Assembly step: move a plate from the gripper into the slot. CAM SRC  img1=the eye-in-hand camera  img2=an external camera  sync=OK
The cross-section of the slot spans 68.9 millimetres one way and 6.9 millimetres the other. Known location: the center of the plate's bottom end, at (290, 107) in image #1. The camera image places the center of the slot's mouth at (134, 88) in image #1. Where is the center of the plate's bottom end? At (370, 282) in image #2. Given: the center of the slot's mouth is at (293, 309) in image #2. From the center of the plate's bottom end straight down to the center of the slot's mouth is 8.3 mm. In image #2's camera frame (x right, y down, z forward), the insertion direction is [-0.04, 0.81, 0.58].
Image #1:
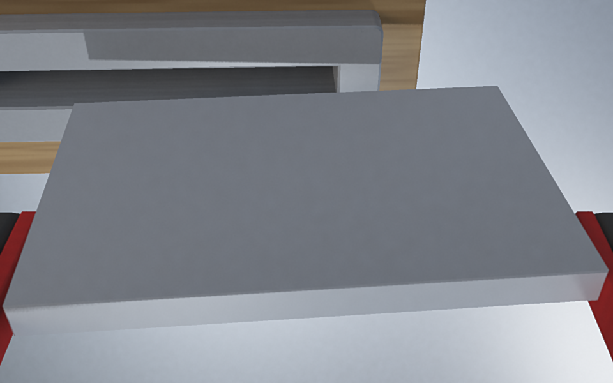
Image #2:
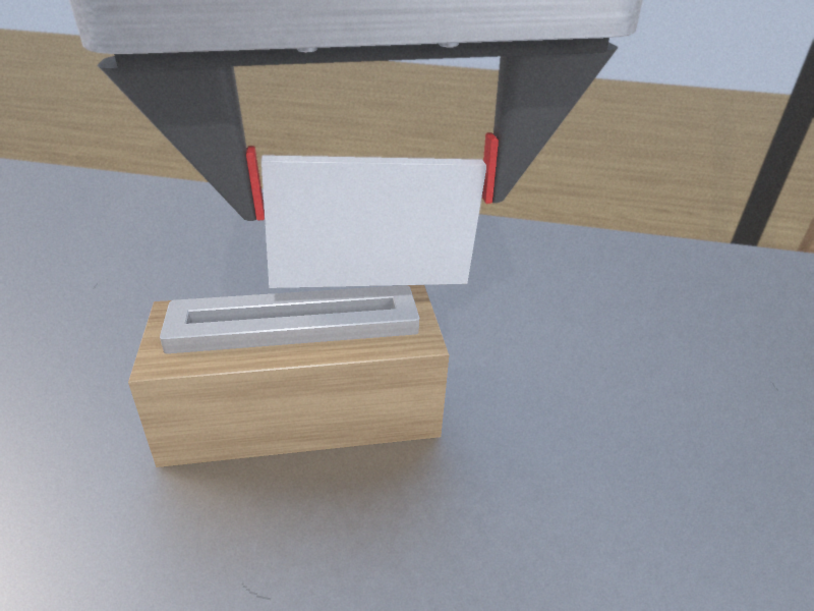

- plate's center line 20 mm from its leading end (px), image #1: (299, 181)
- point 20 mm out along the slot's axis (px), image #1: (112, 157)
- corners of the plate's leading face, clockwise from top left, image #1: (74, 102), (497, 85), (492, 111), (80, 129)
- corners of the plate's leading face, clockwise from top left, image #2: (269, 280), (463, 276), (467, 284), (269, 288)
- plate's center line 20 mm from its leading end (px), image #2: (373, 229)
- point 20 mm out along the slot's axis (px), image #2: (288, 258)
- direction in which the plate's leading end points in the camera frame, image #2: [-0.08, 0.83, 0.56]
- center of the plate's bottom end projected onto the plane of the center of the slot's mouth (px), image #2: (370, 302)
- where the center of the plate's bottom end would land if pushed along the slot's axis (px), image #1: (289, 81)

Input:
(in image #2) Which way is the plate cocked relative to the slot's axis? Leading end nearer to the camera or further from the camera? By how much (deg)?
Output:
nearer, 1 deg

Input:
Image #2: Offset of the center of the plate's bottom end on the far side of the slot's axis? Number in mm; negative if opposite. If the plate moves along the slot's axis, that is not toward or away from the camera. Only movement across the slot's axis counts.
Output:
1.9

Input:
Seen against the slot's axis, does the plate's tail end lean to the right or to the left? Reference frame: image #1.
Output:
right

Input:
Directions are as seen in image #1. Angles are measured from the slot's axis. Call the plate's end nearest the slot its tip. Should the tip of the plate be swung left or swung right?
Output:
It should be swung right.

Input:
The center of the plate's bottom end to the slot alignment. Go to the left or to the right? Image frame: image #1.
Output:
left

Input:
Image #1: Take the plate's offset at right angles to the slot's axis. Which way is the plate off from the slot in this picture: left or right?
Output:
right
